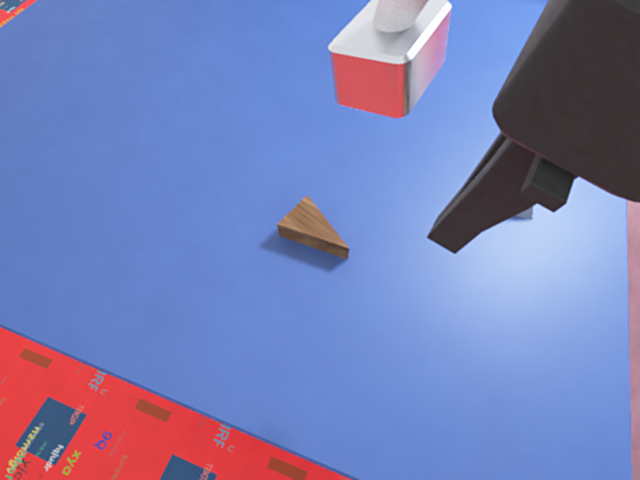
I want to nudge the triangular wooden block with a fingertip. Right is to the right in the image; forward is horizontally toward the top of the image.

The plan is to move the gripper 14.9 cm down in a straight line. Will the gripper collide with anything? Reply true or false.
true
